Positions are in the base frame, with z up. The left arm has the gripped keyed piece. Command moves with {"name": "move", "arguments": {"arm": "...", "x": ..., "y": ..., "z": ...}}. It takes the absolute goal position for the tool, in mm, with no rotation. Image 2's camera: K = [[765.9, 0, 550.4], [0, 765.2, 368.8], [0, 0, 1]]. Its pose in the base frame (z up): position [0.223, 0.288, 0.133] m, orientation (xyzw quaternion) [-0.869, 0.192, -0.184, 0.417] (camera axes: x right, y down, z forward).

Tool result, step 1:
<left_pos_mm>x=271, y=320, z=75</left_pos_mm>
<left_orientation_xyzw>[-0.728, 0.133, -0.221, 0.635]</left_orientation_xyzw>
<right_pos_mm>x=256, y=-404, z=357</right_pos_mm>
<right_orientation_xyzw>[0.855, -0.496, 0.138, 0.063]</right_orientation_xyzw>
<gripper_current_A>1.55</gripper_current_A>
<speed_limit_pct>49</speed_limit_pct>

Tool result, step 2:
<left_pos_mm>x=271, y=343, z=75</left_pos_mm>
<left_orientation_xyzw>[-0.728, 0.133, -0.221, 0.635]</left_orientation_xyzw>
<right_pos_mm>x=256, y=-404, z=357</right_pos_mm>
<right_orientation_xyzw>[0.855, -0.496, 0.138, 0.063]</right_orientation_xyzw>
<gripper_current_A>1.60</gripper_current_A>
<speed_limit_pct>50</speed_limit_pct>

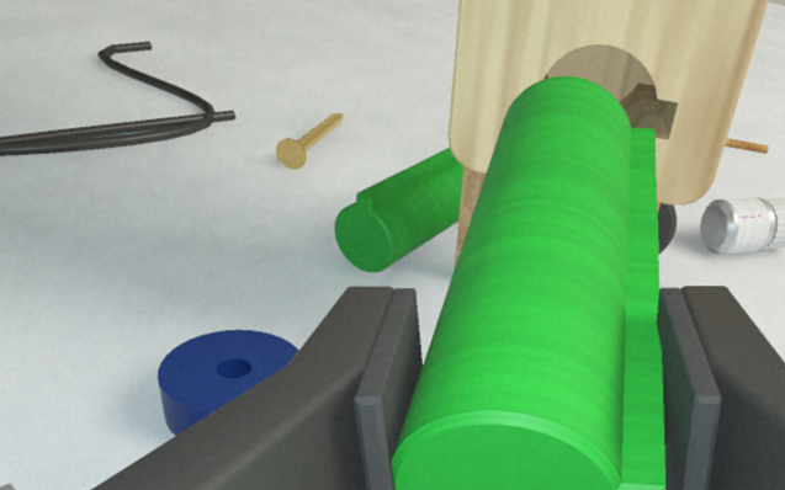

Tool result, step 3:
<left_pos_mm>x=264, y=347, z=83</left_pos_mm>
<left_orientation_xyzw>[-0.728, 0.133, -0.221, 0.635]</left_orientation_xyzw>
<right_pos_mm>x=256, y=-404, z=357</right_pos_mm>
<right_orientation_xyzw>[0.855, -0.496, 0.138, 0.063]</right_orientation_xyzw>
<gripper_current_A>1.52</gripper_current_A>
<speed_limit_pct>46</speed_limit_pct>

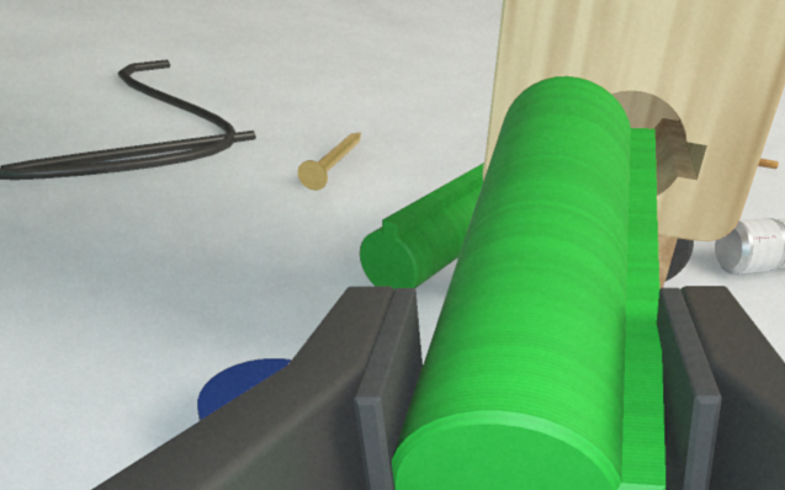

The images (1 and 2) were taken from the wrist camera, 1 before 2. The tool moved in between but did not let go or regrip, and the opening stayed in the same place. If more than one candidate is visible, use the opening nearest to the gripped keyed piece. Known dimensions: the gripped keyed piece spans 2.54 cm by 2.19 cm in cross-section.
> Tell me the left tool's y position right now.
347 mm
